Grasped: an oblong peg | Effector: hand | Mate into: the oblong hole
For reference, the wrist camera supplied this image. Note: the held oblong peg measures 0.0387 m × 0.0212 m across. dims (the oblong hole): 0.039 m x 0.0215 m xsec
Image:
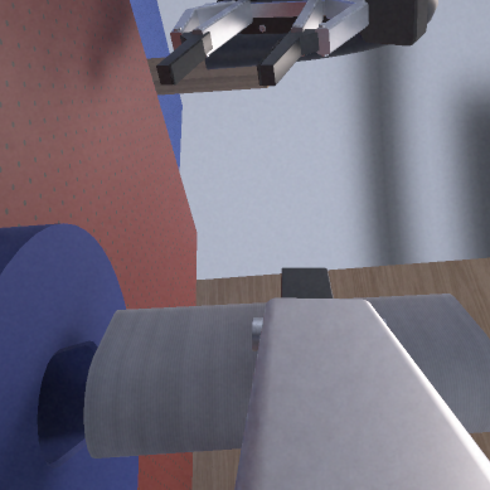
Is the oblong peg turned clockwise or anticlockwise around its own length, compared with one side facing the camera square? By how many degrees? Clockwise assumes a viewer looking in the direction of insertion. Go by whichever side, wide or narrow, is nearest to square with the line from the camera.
Anticlockwise, 33°

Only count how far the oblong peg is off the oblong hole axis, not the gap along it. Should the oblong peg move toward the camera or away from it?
away

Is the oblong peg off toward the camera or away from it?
toward

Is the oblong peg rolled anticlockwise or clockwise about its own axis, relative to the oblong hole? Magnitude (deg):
Anticlockwise, 25°

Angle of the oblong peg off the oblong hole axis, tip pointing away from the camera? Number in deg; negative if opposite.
-3

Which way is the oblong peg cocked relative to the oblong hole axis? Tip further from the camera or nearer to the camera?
Nearer

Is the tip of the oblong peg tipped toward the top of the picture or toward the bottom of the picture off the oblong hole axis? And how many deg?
Up, 1°

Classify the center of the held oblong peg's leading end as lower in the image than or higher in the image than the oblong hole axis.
Higher

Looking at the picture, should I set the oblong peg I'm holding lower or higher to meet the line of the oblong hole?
lower
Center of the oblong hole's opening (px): (76, 397)
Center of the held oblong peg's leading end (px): (109, 376)
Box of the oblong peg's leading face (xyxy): [84, 309, 127, 457]
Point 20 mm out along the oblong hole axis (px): (164, 390)
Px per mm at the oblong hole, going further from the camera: 1.6
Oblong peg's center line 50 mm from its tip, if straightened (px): (331, 358)
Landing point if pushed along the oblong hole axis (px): (70, 379)
